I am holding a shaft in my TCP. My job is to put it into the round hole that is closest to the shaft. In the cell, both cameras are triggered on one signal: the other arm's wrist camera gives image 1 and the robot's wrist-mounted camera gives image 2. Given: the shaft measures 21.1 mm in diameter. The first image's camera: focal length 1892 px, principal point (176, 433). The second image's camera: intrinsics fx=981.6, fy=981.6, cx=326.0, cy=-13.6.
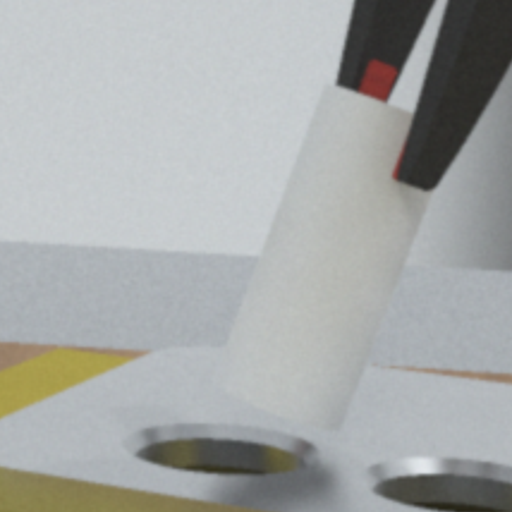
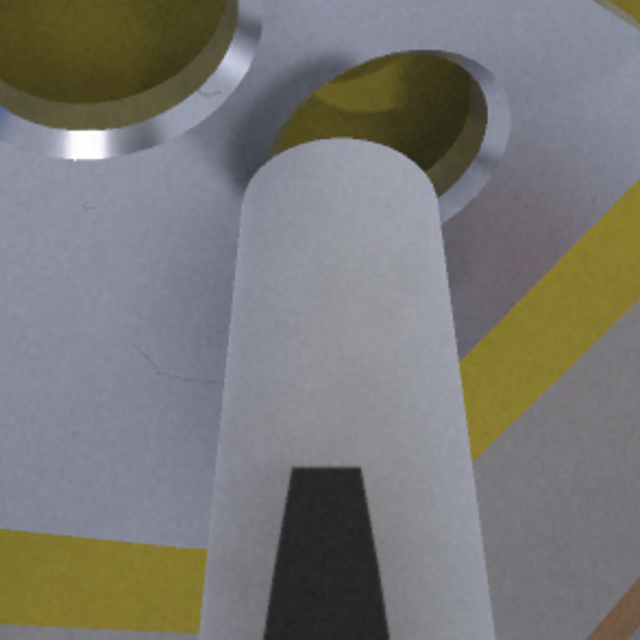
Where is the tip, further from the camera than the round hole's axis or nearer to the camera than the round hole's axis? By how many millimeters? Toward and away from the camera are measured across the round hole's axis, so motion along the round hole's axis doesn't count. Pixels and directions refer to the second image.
Nearer, 3 mm

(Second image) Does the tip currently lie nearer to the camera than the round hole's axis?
Yes
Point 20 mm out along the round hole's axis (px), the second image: (462, 291)

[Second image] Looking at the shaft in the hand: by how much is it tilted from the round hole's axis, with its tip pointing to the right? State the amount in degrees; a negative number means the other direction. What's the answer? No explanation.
16.4
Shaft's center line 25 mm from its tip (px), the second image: (343, 425)
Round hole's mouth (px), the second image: (390, 157)

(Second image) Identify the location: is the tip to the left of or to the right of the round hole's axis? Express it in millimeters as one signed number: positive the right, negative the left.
-8

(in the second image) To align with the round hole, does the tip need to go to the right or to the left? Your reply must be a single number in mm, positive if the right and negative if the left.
8
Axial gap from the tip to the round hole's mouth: 7 mm

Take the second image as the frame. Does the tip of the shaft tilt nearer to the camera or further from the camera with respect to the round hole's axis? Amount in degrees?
Further, 7.0°

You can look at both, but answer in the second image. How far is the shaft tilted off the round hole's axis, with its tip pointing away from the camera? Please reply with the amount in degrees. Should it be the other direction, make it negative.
7.0
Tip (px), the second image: (340, 212)
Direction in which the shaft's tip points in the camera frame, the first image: [-0.35, 0.92, 0.16]
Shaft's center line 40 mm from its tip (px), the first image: (370, 158)
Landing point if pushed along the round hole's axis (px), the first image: (273, 447)
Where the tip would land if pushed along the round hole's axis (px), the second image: (321, 170)
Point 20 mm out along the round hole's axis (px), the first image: (229, 320)
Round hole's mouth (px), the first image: (221, 447)
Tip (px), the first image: (276, 405)
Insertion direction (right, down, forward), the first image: [-0.05, 0.97, 0.25]

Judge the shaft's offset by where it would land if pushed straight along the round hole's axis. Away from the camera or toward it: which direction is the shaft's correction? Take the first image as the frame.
Toward the camera.

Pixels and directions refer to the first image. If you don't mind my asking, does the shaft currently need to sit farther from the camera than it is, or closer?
closer

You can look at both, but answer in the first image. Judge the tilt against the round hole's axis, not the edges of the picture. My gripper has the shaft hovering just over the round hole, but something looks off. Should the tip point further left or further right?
Further right.

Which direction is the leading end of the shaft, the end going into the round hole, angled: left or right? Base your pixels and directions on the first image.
left
